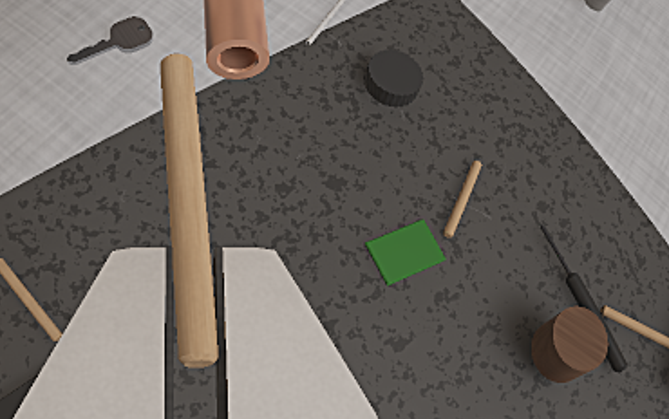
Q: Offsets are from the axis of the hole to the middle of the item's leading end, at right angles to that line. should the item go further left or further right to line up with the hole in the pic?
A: further right
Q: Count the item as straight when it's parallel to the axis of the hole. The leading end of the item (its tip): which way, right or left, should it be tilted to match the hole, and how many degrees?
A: Right, 3°
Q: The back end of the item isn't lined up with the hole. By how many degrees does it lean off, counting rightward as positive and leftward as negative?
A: +3°
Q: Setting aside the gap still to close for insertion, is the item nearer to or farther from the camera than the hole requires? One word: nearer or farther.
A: nearer
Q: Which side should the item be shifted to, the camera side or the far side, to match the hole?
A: The far side, 3.2 mm.
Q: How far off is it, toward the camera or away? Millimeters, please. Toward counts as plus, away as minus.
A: +3.2 mm
